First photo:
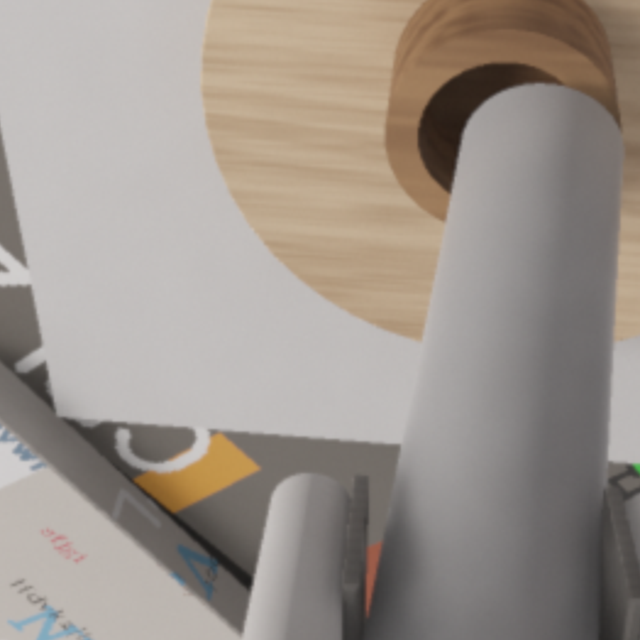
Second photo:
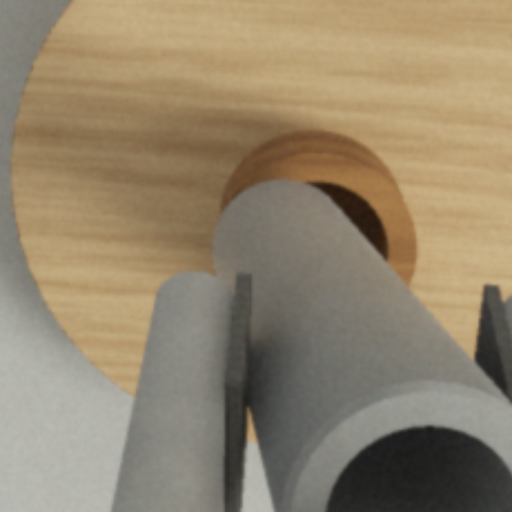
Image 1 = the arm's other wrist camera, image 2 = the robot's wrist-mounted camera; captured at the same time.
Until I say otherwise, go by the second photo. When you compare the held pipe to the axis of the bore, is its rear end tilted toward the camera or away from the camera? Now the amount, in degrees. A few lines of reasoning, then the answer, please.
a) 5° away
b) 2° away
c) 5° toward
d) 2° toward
Tip at (281, 247)
50 mm back along its center line: (327, 336)
If it were straight, that would be at (286, 373)
The difference has a component of 32.0 px toward the camera
At about 7.88 px/mm, that's 32.0 / 7.88 = 4.1 mm
Its rear end leans asin(4.1 / 50) = 5° that way, so its tip points away from the camera
So: c
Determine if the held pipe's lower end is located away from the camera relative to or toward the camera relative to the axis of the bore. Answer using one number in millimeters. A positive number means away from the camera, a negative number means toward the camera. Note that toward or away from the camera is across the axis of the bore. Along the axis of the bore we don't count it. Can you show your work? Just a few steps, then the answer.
The second photo: tip at (281, 247), bore at (315, 251)
The first photo: tip at (541, 152), bore at (501, 138)
Let g be the gap along the axis, d the offset away from the second photo's camera, and s the offset to the right in the second photo
s ≈ -5.4 mm
In the second photo it looks -1.3 mm out along the axis: 0.3 g + 0.95 d + 0.04 s = -1.3
In the first photo it looks 2.0 mm out along the axis: 0.52 g - 0.85 d + 0.04 s = 2.0
Solving: g = 1.6 mm, d = -1.6 mm
So: -1.6
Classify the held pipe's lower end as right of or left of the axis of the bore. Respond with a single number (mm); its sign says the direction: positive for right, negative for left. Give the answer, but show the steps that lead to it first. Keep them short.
Tip at (281, 247), bore at (315, 251)
Gap along the axis ≈ 1.6 mm
Pushed straight in, it lands at (281, 244)
Its miss has a component of 33.8 px left
Scale that way ≈ 6.2 px/mm
Offset = 33.8 / 6.2 = 5.5 mm
So: -5.5
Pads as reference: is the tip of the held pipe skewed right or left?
Left
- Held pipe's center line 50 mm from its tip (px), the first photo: (506, 427)
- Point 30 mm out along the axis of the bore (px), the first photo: (502, 270)
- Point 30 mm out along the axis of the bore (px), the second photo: (324, 317)
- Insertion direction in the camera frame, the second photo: [0.04, -0.22, 0.97]
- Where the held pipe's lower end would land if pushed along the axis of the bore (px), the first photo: (541, 145)
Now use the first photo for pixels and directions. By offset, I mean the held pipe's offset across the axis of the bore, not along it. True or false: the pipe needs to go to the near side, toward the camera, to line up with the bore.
True
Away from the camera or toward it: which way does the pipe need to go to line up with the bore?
toward
